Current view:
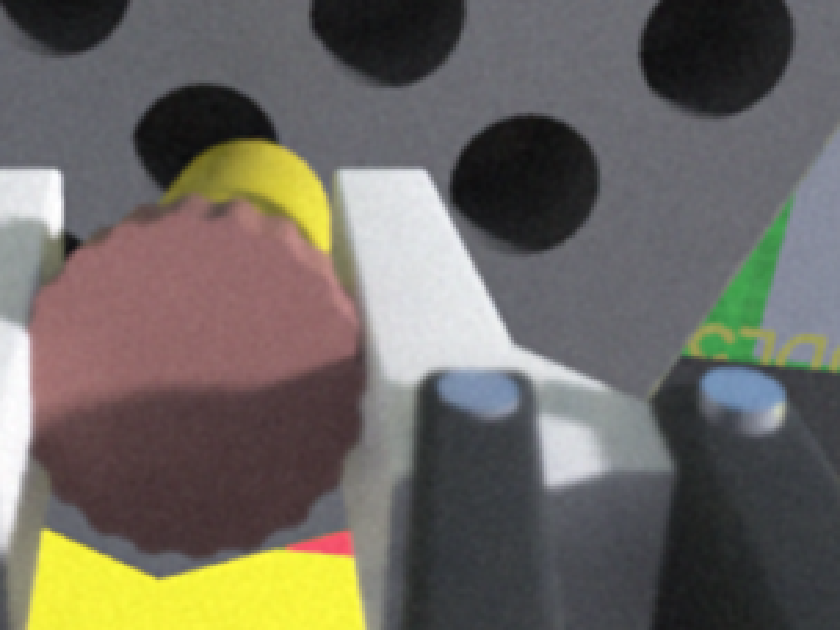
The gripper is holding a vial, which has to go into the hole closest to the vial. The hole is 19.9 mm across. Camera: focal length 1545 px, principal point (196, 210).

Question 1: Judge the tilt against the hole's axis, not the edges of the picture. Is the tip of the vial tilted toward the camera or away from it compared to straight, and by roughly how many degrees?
Away from the camera, 13°
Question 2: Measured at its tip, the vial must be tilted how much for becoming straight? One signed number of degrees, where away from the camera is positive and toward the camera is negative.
-13°
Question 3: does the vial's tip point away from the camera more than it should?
yes
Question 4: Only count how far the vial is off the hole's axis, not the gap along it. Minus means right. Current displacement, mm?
-5 mm
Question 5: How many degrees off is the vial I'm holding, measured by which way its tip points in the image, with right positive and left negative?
4°
